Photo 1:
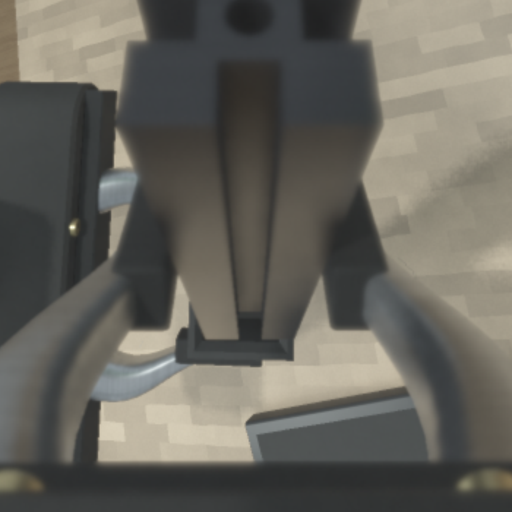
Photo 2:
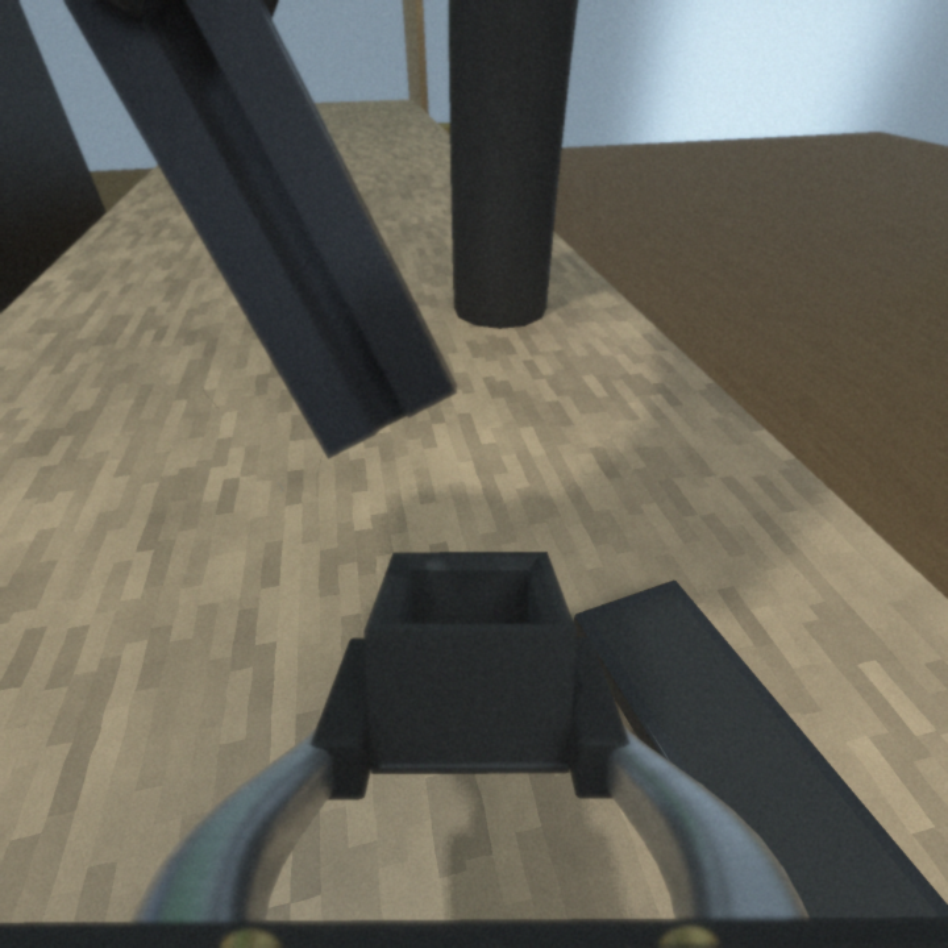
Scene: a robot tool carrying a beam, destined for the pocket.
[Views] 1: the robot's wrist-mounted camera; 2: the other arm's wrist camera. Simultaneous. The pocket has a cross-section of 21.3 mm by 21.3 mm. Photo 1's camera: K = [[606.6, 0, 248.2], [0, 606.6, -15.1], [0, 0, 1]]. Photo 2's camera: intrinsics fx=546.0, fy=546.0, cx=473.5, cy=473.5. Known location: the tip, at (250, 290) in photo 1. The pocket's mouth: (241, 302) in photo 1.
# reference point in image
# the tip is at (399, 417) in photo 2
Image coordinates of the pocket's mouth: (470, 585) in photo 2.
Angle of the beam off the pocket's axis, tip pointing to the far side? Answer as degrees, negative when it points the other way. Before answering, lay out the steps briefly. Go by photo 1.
Tip at (250, 290)
50 mm back along its center line: (249, 230)
If it were straight, that would be at (246, 392)
The difference has a component of 150.5 px to the near side
At about 6.67 px/mm, that's 150.5 / 6.67 = 22.6 mm
Its tail end leans asin(22.6 / 50) = 27° that way, so its tip points to the far side
Answer: 27
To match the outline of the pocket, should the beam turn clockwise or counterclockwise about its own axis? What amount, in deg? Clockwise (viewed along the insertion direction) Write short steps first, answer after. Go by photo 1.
Across its tip, its midline runs from (207, 290) to (292, 290)
Matched to the pocket, that would run from (207, 289) to (292, 291)
So it's rolled about 1° counterclockwise
Answer: 1 degree clockwise
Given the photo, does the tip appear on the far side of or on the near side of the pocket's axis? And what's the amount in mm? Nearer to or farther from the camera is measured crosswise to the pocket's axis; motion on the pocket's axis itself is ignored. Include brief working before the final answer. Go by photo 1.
Photo 1: tip at (250, 290), pocket at (241, 302)
Photo 2: tip at (399, 417), pocket at (470, 585)
Let g be the gap along the axis, d the offset away from photo 1's camera, and s the offset to the right in photo 1
s ≈ 2.0 mm
In photo 1 it looks -2.6 mm out along the axis: 0.3 g + 0.95 d - 0.02 s = -2.6
In photo 2 it looks 25.4 mm out along the axis: 0.91 g - 0.02 d + 0.42 s = 25.4
Solving: g = 26.7 mm, d = -11.1 mm
Answer: 11.1 mm to the near side
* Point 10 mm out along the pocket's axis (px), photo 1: (240, 315)
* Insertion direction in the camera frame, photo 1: [0.01, 0.18, 0.98]
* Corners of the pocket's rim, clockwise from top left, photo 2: (411, 559), (529, 559), (544, 616), (395, 617)
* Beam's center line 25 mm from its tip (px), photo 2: (317, 264)
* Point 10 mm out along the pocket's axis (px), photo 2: (470, 526)
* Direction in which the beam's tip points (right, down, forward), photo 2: [0.45, 0.87, 0.21]
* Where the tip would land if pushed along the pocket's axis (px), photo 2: (404, 578)
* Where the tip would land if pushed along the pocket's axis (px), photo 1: (251, 260)
